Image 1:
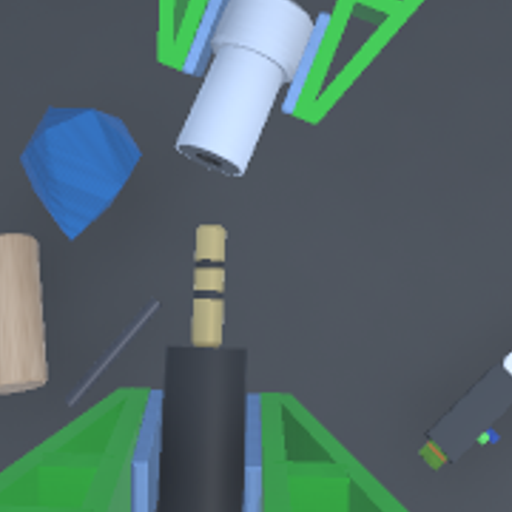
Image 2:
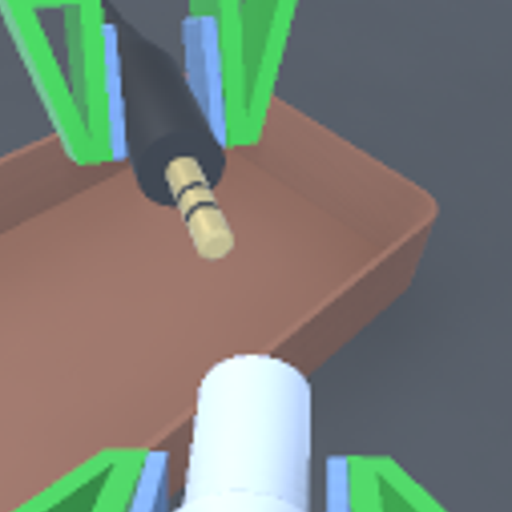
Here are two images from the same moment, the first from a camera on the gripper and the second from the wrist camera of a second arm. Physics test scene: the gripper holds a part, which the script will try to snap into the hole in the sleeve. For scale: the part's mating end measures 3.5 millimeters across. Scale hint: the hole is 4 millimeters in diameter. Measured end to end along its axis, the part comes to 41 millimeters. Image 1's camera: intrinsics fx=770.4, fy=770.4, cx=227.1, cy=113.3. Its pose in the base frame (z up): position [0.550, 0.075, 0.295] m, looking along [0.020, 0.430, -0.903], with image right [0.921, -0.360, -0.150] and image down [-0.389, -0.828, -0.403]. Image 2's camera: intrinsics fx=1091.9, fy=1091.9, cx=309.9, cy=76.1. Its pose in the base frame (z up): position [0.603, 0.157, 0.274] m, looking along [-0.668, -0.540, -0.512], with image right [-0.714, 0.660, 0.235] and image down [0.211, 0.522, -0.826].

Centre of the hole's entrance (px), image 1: (209, 159)
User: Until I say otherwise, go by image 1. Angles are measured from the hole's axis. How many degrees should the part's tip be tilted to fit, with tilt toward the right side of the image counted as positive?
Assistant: 21°
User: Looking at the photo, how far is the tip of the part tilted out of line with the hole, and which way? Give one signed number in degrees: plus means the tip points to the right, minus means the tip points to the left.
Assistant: -21°
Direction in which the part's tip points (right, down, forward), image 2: [0.33, 0.45, -0.83]
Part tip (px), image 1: (211, 225)
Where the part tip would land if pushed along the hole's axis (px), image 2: (206, 317)
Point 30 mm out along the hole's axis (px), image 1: (115, 376)
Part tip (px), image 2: (217, 247)
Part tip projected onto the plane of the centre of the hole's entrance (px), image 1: (241, 154)
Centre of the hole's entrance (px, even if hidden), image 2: (255, 396)
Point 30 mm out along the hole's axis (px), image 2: (271, 200)
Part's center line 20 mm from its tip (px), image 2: (168, 139)
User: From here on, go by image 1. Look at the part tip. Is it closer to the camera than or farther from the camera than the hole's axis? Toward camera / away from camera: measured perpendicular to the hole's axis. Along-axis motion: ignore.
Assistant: Closer
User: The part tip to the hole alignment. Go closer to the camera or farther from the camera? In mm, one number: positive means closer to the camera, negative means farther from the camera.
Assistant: -9
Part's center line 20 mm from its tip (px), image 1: (204, 402)
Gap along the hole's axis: 10 mm
